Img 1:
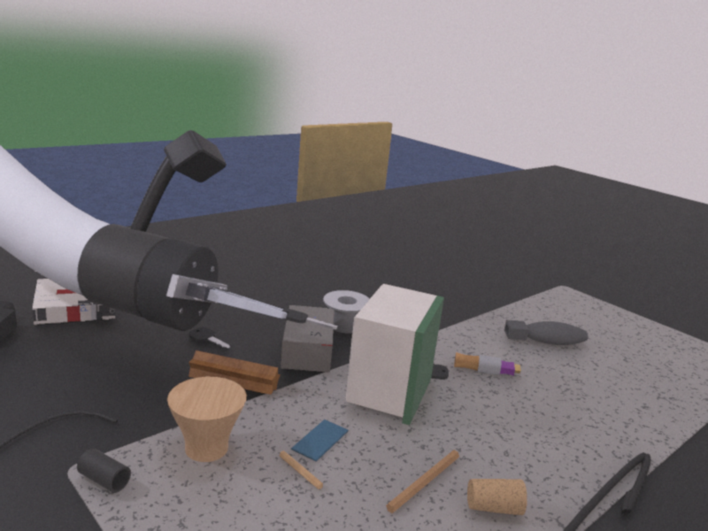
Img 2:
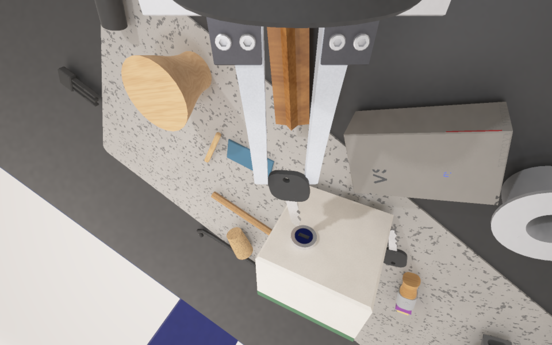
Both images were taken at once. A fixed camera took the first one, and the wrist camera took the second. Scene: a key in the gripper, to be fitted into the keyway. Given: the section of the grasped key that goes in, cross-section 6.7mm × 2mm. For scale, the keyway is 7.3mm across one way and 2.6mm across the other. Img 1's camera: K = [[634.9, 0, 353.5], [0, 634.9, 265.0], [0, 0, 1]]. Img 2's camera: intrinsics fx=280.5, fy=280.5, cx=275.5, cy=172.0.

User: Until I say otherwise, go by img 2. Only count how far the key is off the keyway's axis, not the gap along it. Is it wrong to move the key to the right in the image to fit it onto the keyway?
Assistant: No
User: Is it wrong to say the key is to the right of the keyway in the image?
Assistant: Yes
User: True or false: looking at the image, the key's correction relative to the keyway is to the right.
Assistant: True
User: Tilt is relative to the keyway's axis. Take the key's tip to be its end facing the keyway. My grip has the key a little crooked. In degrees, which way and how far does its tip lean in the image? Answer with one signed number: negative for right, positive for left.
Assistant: -11°
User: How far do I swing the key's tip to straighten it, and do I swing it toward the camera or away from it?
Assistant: 4°, toward the camera
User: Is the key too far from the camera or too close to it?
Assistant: Too close to the camera, by 3.0 mm.
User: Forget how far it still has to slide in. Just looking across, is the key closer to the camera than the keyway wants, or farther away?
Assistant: closer
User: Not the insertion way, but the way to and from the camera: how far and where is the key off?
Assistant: 3.0 mm too close to the camera
